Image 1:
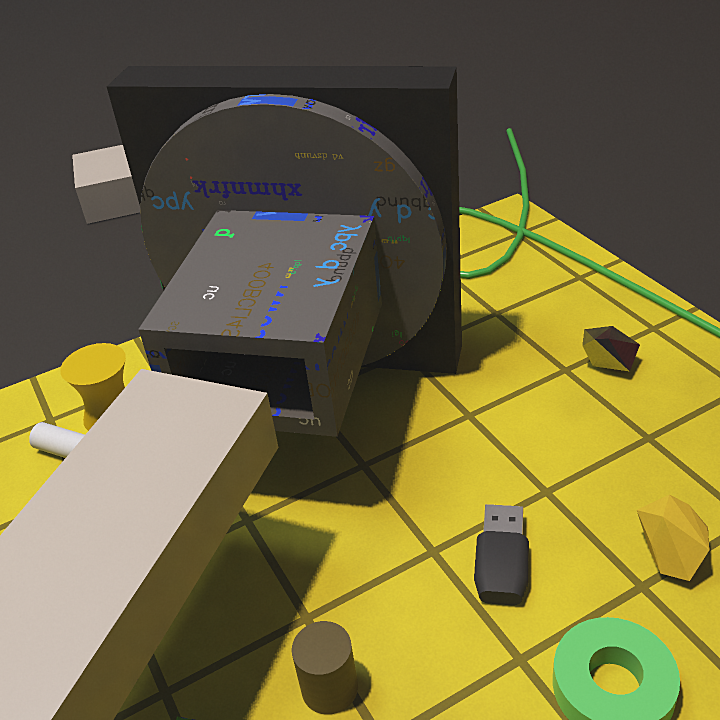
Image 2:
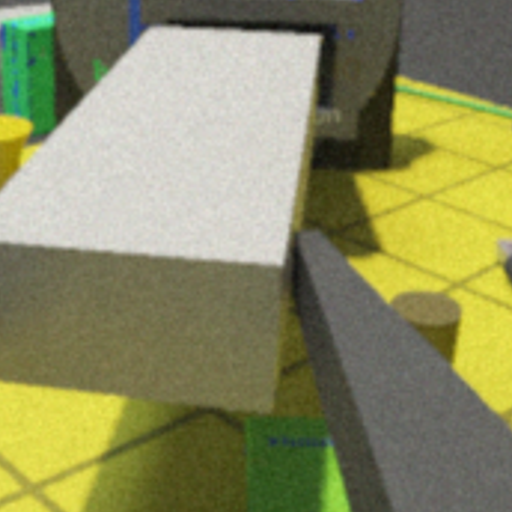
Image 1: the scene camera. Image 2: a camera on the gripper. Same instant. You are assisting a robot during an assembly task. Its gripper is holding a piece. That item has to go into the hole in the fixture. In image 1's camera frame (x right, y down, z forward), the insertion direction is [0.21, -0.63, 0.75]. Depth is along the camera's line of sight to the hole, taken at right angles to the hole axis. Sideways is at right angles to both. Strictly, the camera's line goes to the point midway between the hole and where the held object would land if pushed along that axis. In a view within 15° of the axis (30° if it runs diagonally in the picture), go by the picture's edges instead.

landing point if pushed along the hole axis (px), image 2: (232, 61)
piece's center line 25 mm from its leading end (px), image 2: (220, 103)
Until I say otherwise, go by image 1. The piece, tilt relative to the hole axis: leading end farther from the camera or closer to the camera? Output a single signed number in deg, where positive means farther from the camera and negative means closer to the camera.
-4
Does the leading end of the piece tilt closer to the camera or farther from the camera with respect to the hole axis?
closer
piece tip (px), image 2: (233, 74)
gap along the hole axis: 12 mm
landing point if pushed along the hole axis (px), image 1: (224, 379)
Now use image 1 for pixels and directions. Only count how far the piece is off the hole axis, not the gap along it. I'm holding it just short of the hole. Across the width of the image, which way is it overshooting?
To the left.
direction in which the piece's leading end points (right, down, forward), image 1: [0.35, -0.61, 0.71]
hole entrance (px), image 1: (239, 384)
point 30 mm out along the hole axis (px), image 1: (204, 457)
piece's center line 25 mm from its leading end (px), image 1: (165, 470)
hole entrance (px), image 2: (250, 66)
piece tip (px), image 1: (209, 408)
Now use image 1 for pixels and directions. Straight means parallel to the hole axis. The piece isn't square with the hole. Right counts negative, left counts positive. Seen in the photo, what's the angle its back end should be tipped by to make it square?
-7°
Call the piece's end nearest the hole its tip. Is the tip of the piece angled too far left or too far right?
Too far right
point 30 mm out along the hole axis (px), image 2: (256, 100)
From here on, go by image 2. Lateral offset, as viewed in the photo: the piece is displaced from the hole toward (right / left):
Left
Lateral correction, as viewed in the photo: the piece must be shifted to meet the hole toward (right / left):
Right
